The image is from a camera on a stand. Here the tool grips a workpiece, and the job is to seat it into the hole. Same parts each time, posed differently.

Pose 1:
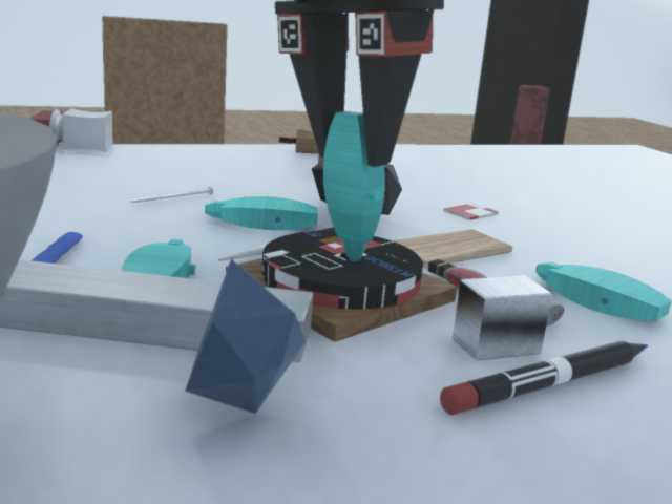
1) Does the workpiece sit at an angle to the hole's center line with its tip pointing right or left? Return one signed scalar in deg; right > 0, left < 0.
6
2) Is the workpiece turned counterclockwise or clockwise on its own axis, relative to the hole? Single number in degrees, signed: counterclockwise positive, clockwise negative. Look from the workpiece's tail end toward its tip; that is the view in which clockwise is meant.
-2
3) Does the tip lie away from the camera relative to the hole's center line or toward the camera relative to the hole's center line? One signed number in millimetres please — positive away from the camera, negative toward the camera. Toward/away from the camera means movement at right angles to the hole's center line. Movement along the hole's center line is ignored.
-7
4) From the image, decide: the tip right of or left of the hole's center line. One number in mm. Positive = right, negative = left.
2
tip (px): [355, 259]
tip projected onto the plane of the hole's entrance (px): [354, 261]

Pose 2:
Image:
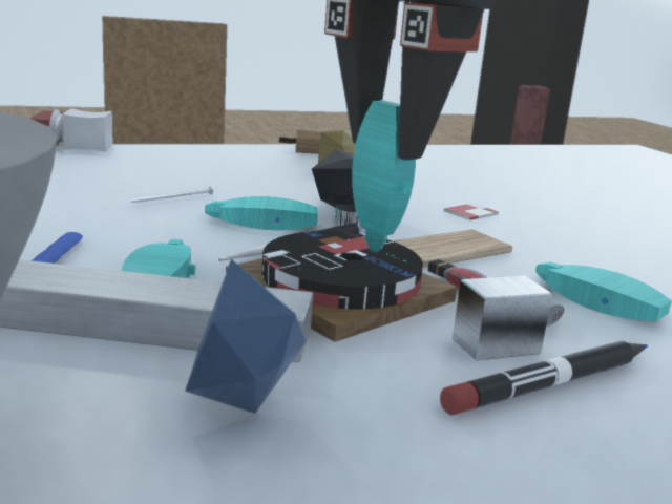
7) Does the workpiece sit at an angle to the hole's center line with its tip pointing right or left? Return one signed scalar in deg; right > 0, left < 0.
0
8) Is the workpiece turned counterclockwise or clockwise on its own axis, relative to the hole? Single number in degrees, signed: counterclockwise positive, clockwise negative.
-3
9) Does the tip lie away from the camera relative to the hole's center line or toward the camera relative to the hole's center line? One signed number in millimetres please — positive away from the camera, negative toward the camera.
-6
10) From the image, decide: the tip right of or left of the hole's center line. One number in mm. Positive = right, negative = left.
11
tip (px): [375, 250]
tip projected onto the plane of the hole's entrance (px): [373, 263]

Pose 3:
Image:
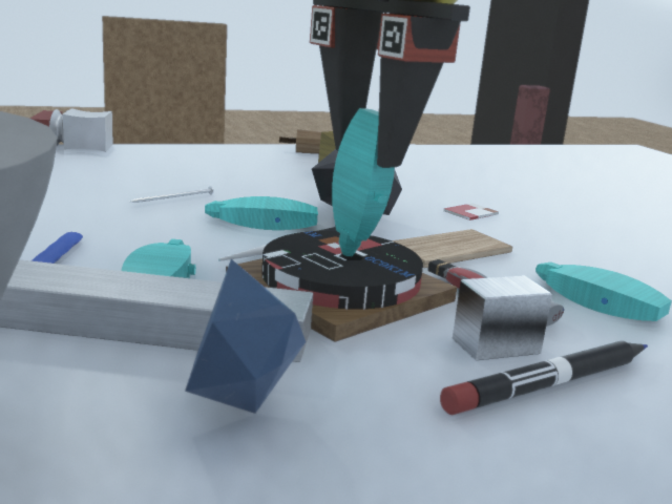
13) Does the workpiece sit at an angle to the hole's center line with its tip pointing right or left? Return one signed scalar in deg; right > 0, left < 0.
-6
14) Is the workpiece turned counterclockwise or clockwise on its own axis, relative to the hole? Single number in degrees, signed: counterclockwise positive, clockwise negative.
-7
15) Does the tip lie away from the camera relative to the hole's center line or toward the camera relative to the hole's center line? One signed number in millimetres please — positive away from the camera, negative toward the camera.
-2
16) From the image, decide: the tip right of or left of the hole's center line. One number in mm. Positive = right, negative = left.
-2
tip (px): [347, 254]
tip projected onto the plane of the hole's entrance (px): [347, 257]

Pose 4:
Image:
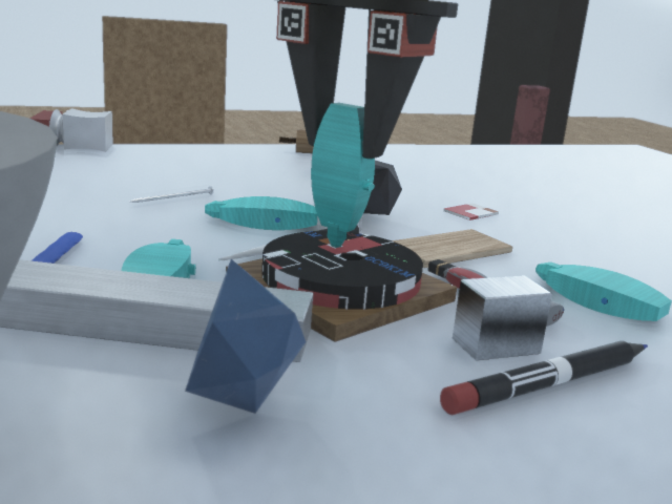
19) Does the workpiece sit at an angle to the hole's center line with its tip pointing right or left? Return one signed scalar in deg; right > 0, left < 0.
0
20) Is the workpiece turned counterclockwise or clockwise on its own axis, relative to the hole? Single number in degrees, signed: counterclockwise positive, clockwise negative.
14
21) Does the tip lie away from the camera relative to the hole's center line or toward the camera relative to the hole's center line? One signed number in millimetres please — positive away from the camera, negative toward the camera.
8
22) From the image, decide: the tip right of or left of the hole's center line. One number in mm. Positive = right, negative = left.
-8
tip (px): [336, 245]
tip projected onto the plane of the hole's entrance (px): [335, 249]

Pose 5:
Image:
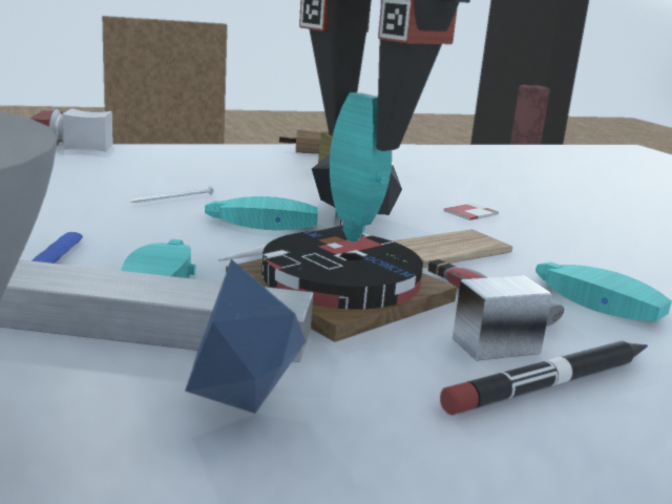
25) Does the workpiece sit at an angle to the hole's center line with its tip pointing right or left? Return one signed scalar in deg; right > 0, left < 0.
0
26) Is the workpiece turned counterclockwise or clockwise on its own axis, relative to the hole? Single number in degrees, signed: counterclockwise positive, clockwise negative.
0
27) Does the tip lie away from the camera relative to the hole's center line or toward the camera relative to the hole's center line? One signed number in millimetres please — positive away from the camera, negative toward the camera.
0
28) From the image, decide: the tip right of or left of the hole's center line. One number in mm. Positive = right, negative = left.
0
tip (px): [353, 240]
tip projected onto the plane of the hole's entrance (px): [351, 256]

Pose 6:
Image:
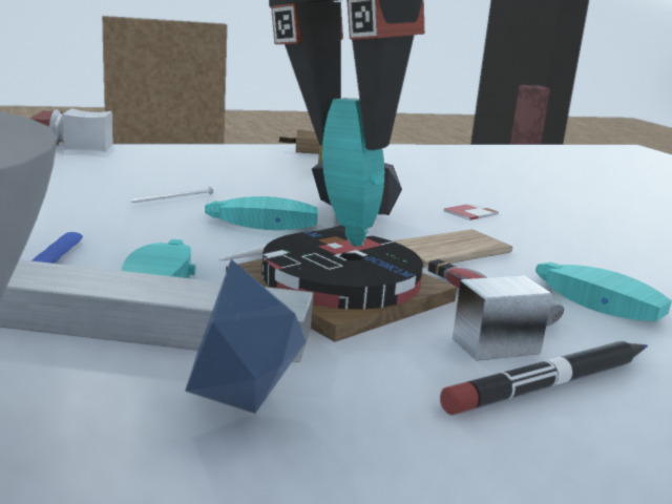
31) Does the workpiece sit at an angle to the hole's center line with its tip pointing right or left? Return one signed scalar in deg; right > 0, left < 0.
8
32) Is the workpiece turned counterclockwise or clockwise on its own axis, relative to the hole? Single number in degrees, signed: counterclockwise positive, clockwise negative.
0
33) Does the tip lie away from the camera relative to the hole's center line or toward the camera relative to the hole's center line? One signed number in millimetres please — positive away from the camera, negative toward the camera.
-1
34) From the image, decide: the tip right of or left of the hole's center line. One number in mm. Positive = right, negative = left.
2
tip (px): [357, 245]
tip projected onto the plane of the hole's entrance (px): [356, 257]

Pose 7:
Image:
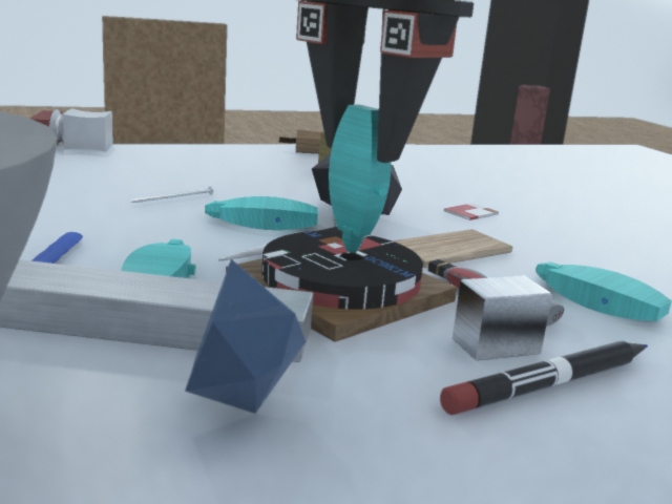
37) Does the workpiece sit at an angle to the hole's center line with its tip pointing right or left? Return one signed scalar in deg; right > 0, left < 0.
0
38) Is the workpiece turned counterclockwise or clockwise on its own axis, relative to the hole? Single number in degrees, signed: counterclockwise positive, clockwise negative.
0
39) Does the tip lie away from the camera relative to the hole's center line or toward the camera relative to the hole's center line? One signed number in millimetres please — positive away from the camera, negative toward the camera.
0
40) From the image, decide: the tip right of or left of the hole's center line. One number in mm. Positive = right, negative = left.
0
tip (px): [352, 250]
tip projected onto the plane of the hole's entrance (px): [351, 256]

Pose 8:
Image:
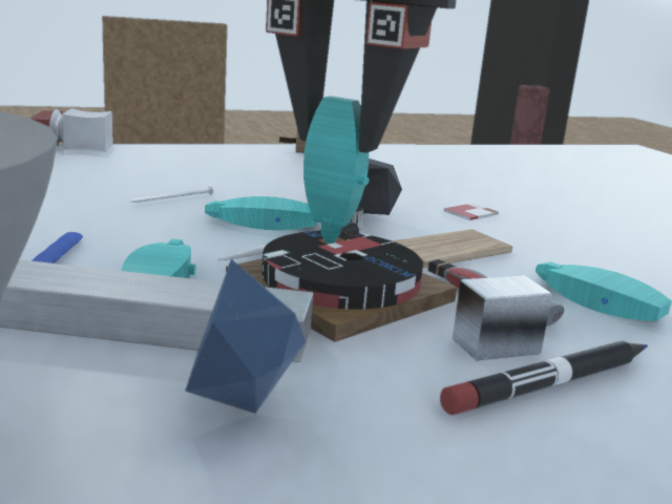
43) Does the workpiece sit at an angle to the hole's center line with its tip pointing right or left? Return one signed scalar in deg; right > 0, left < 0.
0
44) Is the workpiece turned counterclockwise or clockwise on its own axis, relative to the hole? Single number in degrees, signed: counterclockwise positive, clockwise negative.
19
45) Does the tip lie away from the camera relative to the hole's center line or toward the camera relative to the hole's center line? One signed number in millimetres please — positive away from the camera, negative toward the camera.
3
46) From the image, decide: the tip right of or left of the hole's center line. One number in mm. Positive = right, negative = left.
-11
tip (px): [329, 241]
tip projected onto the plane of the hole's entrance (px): [328, 252]
